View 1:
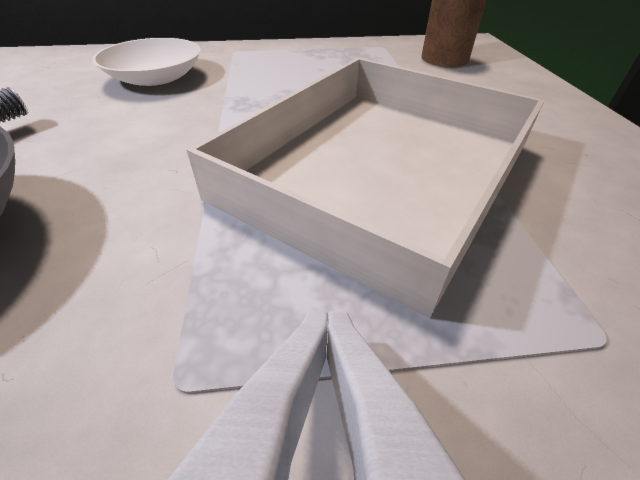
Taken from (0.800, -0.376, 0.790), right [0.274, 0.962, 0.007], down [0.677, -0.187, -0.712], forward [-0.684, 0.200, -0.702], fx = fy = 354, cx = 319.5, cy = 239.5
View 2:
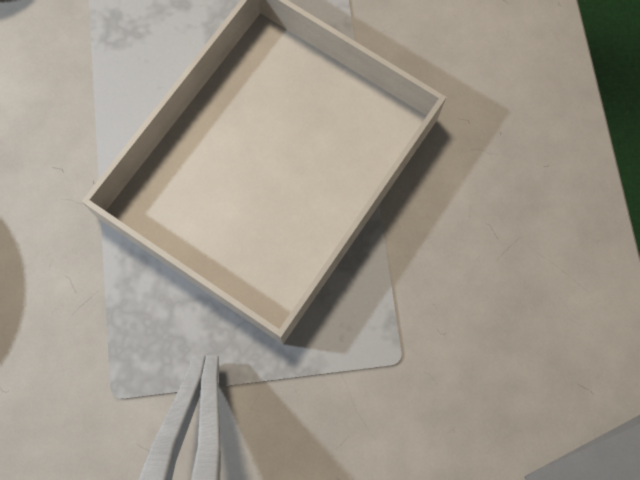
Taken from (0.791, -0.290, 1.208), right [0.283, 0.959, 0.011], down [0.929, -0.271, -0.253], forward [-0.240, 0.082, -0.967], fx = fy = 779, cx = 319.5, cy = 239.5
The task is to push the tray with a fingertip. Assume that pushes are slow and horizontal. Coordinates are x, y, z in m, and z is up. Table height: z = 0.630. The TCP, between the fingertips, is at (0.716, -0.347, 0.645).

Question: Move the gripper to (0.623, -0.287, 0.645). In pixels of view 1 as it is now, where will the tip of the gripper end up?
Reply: (372, 191)

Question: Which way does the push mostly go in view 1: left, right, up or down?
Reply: up

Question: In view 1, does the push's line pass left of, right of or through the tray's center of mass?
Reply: Through it

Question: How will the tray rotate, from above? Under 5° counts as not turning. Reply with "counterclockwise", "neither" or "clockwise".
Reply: neither

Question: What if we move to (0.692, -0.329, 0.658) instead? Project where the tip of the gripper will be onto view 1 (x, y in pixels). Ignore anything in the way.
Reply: (349, 263)
